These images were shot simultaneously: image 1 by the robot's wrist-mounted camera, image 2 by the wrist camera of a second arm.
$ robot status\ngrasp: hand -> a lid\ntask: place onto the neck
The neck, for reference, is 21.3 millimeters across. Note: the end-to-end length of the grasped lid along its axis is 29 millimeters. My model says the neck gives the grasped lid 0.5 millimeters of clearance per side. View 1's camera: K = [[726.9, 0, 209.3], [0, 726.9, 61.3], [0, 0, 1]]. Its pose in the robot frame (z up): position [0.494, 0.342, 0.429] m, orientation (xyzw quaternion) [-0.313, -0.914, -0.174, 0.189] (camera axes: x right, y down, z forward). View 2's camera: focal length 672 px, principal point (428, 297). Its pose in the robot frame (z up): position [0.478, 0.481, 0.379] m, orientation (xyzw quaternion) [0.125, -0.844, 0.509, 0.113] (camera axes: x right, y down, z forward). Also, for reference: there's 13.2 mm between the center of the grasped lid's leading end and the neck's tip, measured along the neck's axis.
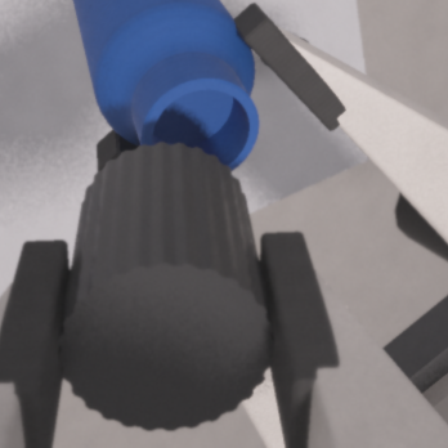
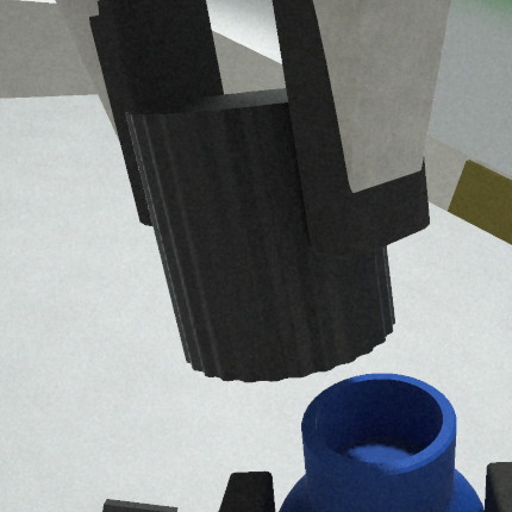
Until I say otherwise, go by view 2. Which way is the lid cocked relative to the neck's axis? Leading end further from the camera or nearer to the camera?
nearer
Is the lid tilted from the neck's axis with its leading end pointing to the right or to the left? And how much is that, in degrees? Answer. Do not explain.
5° right
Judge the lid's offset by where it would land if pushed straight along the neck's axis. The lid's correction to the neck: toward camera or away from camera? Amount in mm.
Toward camera, 2 mm.
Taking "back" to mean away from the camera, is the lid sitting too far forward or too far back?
too far back
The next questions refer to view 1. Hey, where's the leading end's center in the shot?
(164, 215)
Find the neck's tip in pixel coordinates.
(201, 134)
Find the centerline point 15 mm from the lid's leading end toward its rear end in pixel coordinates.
(165, 277)
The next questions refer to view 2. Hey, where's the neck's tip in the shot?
(379, 417)
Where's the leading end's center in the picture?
(292, 332)
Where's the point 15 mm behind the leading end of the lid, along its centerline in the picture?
(272, 218)
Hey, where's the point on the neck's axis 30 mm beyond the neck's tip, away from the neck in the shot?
(375, 215)
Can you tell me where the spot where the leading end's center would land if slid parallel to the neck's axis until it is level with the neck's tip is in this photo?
(300, 412)
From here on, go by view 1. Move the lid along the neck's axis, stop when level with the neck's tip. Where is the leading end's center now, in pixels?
(150, 170)
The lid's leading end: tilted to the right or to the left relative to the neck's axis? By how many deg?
9° right
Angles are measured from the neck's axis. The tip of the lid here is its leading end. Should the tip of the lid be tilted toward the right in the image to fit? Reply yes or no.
no
